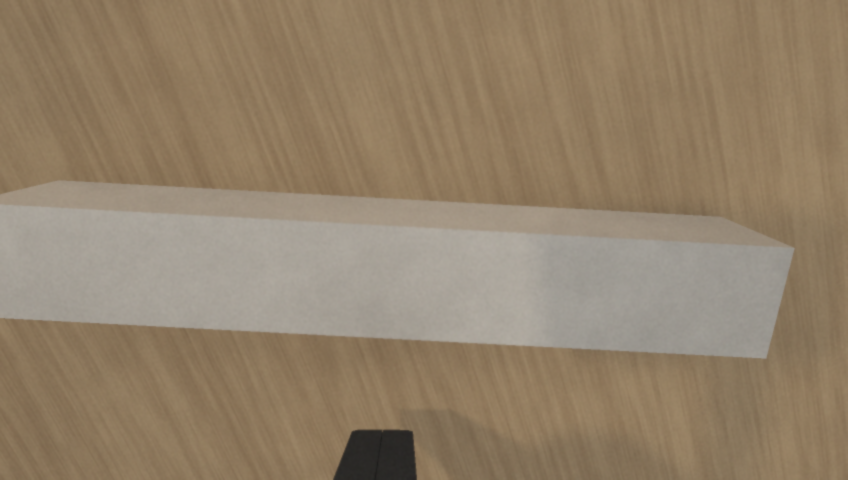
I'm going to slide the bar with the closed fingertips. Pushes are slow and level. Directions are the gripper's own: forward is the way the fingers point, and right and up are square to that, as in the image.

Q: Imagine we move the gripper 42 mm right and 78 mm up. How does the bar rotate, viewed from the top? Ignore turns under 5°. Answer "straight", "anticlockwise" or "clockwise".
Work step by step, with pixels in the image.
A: The push goes from [383, 436] to [594, 87].
In the image, it goes mostly up.
The center of mass is at [385, 262]. Projected to the push's height, it's at [383, 272].
The push's line passes right of the center of mass.
Pushing up, right of the center of mass, turns it counterclockwise.
Answer: anticlockwise

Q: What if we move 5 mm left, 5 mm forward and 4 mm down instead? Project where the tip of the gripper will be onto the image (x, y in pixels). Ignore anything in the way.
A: [365, 439]
